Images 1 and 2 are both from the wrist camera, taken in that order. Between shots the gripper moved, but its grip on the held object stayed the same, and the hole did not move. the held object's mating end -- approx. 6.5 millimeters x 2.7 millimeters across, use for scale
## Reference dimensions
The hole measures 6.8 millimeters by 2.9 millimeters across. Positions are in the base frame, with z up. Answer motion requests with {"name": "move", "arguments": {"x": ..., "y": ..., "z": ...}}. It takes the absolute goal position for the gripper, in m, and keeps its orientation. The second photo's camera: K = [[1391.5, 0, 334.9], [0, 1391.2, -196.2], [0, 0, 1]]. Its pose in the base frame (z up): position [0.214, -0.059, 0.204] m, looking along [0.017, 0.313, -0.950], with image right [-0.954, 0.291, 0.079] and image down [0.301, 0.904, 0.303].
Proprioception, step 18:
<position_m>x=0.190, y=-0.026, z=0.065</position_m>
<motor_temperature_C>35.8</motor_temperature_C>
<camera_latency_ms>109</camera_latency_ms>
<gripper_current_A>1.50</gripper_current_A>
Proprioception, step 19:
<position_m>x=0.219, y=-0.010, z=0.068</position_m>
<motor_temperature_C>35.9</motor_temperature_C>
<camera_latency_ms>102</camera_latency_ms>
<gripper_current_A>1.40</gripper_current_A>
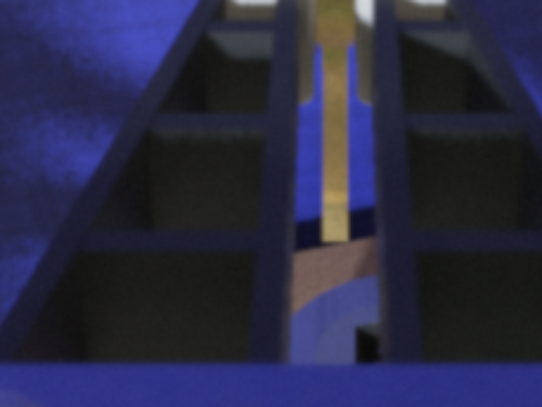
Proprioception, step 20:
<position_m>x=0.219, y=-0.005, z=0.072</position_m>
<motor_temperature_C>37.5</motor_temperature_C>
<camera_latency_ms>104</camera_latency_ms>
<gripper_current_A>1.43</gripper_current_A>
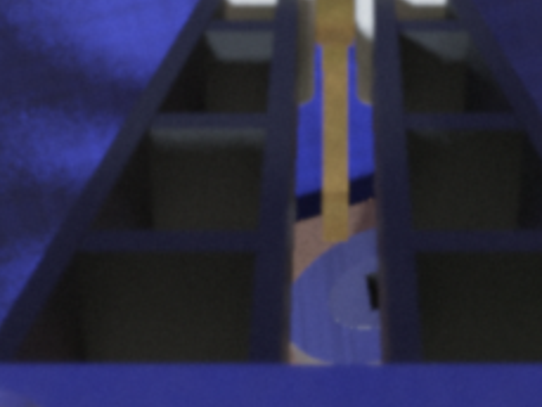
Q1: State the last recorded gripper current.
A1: 1.43 A

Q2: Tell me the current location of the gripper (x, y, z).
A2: x=0.219, y=-0.005, z=0.072
